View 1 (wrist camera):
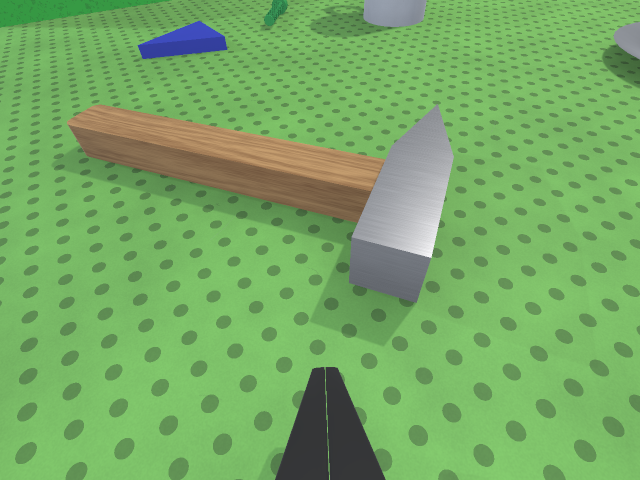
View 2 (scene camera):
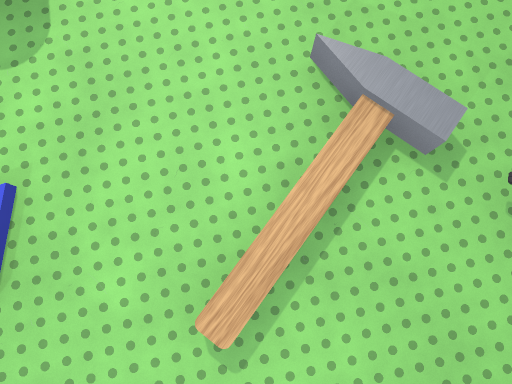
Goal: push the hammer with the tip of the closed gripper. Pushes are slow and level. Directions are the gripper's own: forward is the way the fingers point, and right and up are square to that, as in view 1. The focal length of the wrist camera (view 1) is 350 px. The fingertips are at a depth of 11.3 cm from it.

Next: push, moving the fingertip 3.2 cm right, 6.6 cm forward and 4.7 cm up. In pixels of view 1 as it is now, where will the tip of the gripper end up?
(385, 203)

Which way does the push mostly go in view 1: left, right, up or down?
up

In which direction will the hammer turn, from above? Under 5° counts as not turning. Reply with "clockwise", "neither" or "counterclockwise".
neither
